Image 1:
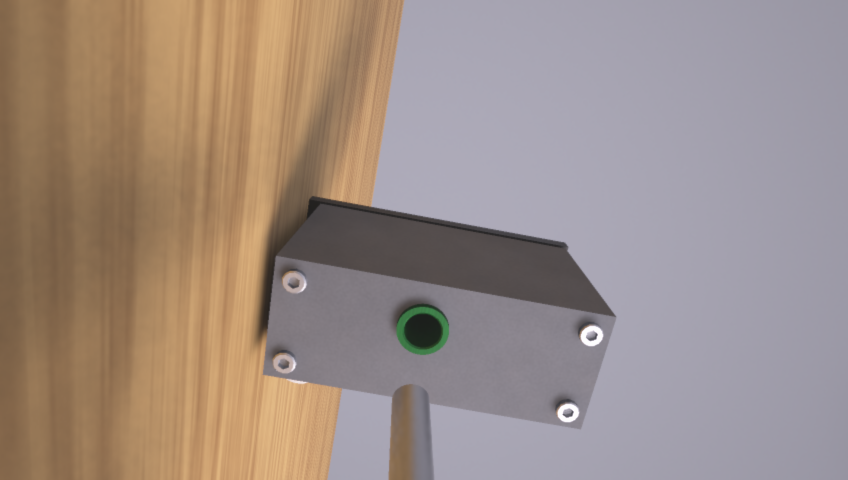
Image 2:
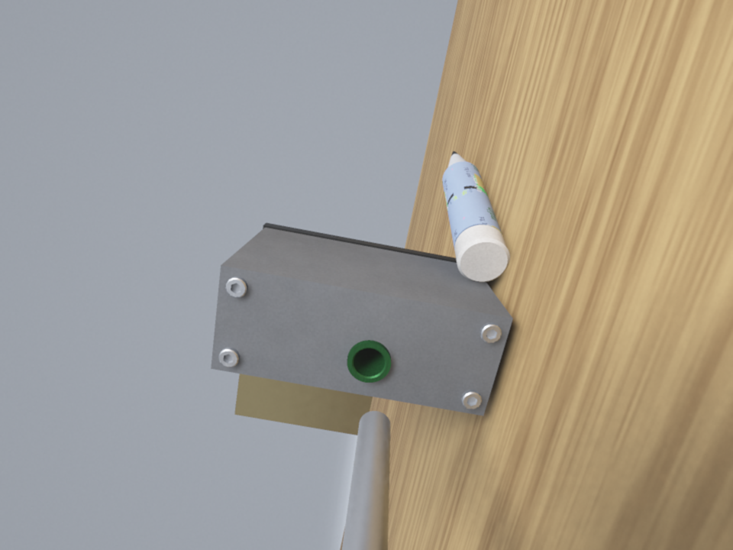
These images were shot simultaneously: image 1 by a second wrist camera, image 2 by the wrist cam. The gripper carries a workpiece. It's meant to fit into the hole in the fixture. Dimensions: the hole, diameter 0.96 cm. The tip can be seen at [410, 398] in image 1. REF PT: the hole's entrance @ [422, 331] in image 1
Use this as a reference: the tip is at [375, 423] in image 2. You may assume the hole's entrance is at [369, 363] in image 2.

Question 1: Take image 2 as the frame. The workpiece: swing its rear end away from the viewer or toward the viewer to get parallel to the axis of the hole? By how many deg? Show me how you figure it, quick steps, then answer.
Tip at [375, 423]
30 mm back along its center line: [367, 519]
If it were straight, that would be at [375, 523]
The difference has a component of 4.2 px toward the viewer
At about 4.46 px/mm, that's 4.2 / 4.46 = 0.9 mm
Its rear end leans asin(0.9 / 30) = 2° that way, so its tip points away from the viewer
Answer: Away, 2°
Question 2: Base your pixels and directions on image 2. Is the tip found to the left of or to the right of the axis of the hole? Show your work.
Tip at [375, 423], hole at [369, 363]
Gap along the axis ≈ 30.0 mm
Pushed straight in, it lands at [375, 363]
Its miss has a component of 6.0 px to the right
Scale that way ≈ 3.29 px/mm
Offset = 6.0 / 3.29 = 1.8 mm
Answer: Right
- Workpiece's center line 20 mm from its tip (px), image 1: [411, 469]
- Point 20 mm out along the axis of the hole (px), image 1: [420, 372]
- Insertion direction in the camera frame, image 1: [0.02, -0.29, 0.96]
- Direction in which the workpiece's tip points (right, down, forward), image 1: [-0.03, -0.32, 0.95]
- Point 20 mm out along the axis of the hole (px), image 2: [368, 399]
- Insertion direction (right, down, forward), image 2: [0.02, -0.29, 0.96]
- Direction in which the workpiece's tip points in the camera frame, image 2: [0.06, -0.26, 0.96]
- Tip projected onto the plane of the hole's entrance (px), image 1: [415, 330]
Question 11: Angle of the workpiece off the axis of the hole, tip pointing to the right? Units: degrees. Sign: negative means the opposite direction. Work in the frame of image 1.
-3
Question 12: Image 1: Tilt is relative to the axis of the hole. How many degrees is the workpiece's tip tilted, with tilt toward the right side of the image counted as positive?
-3°
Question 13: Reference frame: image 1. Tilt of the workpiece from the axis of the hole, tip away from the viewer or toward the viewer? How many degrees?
Toward, 2°
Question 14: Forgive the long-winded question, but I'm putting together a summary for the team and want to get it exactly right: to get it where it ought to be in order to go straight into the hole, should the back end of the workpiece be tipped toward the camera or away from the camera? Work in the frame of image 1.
Toward
